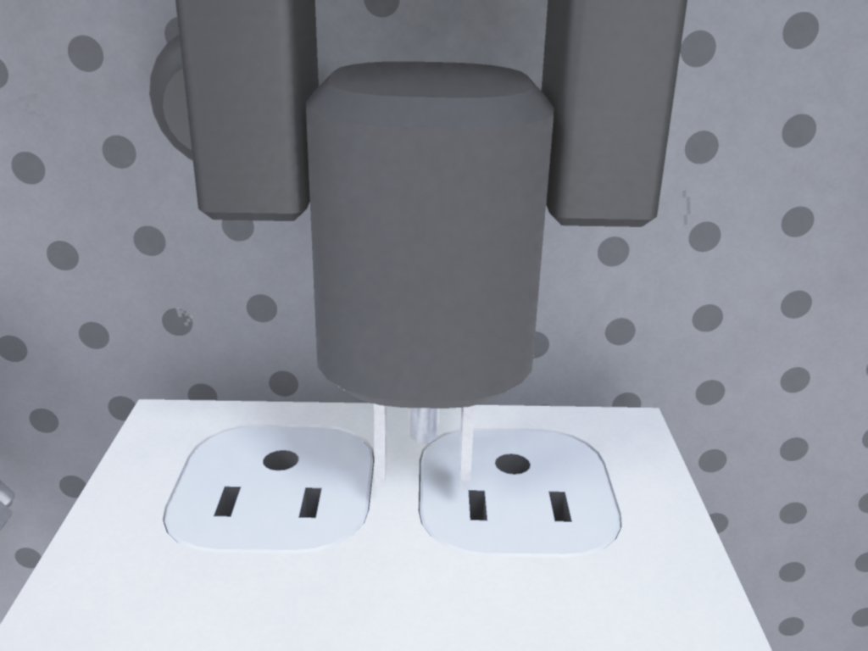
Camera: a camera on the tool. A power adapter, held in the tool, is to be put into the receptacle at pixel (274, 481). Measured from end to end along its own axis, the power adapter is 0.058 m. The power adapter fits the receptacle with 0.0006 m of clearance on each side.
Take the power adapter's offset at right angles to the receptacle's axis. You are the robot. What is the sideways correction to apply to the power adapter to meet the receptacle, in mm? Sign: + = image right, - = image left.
-23.5 mm
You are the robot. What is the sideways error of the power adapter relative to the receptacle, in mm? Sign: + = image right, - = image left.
+23.5 mm
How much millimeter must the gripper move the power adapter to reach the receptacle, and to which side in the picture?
23.5 mm to the left
